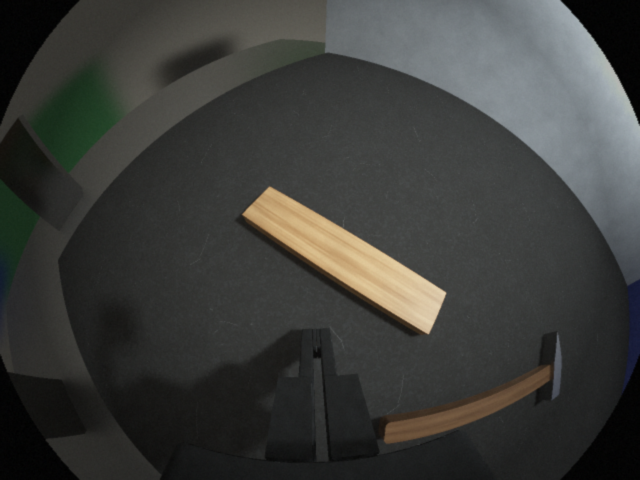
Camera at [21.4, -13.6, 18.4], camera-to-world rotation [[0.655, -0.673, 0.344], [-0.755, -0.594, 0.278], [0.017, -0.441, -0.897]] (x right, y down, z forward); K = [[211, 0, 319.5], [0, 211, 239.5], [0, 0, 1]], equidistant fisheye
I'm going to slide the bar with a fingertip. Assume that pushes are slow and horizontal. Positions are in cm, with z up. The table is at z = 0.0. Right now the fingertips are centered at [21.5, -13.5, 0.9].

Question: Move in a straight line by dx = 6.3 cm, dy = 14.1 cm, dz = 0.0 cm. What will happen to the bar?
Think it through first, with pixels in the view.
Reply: The push goes from [316, 334] to [257, 193].
In the view, it goes mostly up.
The center of mass is at [341, 256].
The push's line passes left of the center of mass.
Pushing up, left of the center of mass, turns it clockwise.
Answer: It slides, and turns clockwise by about 15° (seen from above).
